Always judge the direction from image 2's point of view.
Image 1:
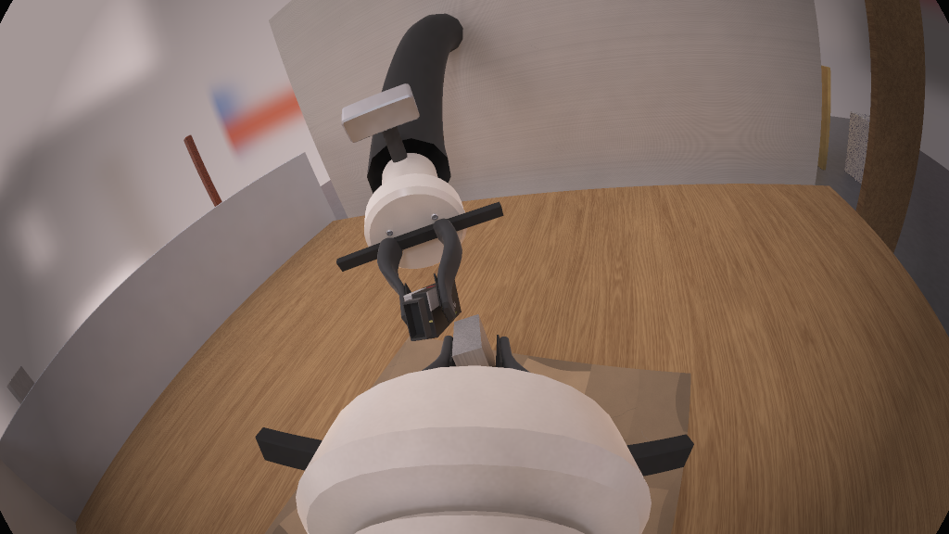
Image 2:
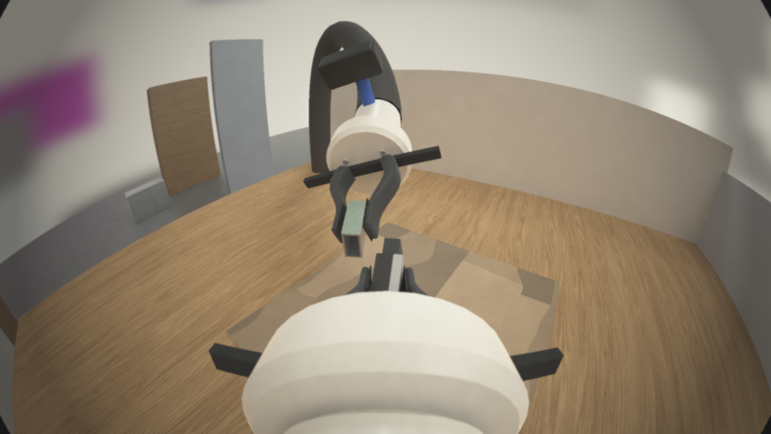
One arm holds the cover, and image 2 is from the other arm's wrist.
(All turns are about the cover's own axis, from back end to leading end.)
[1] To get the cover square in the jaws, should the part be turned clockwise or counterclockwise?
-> Counterclockwise

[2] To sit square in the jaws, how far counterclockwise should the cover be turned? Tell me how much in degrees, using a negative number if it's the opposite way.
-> 20
